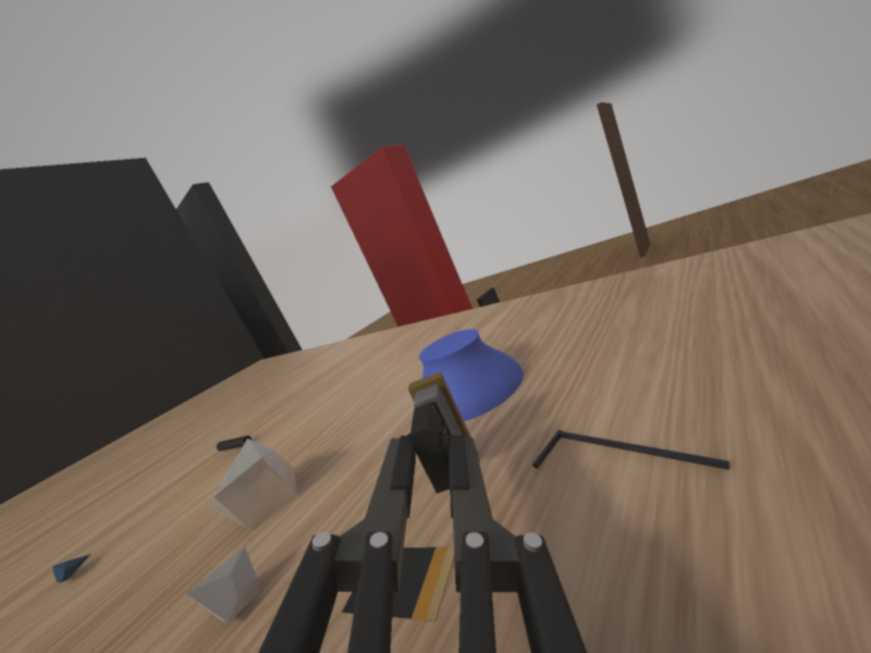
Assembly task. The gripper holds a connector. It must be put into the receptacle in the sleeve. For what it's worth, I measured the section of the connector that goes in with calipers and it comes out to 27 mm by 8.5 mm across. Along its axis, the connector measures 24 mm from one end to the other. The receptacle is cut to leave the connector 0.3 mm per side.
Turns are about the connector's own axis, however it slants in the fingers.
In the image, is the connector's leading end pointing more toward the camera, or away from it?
Away

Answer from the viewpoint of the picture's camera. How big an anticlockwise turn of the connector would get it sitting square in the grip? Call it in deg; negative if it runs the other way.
-23
